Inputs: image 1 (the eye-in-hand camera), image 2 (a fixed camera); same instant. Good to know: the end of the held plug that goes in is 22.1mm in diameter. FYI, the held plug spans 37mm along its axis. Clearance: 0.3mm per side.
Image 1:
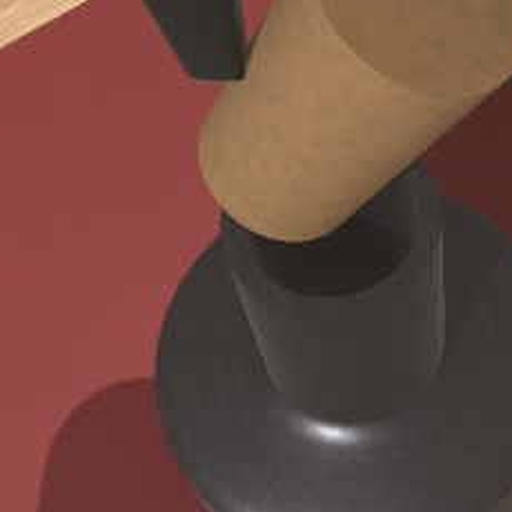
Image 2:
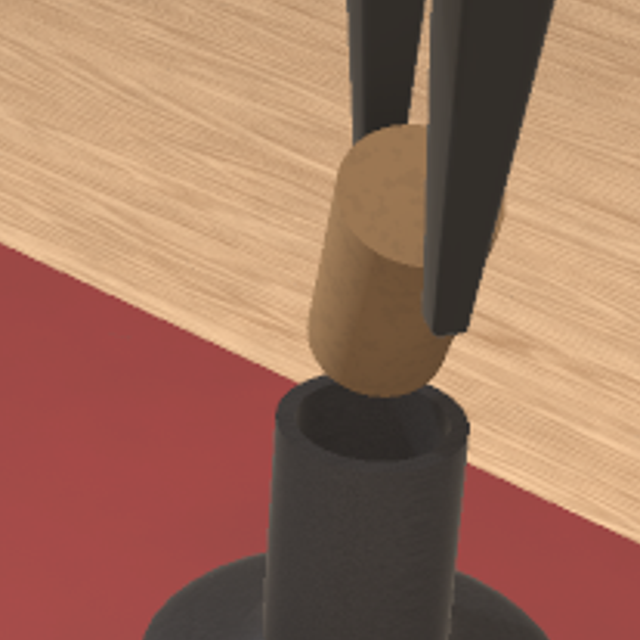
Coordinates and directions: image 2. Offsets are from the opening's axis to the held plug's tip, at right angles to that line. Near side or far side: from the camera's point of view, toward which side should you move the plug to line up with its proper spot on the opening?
Near side

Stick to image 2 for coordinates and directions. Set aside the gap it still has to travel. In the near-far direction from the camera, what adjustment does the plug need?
Move it nearer the camera.

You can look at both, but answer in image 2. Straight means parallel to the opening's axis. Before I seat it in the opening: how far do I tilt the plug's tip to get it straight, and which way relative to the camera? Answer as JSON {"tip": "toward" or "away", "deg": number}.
{"tip": "toward", "deg": 28}

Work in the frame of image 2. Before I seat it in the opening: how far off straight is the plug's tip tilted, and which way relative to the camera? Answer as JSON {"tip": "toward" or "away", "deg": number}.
{"tip": "away", "deg": 28}

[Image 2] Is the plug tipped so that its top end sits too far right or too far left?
right

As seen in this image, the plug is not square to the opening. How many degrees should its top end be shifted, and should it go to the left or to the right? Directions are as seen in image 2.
7 degrees, to the left

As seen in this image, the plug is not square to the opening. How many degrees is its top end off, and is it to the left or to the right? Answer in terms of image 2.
7 degrees, to the right
